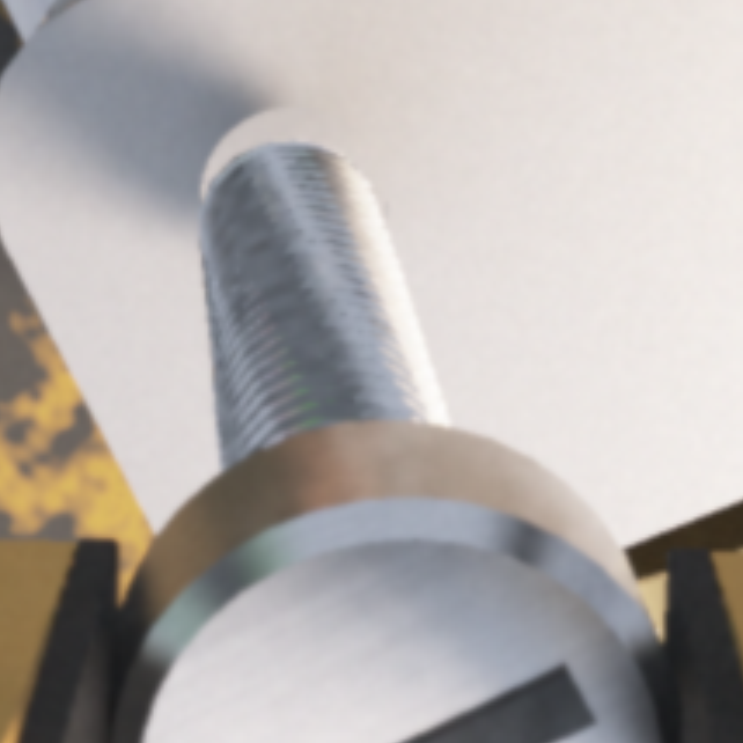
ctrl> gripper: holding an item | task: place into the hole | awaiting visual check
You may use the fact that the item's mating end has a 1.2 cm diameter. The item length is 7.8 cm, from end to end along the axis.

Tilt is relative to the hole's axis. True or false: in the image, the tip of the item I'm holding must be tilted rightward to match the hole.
True
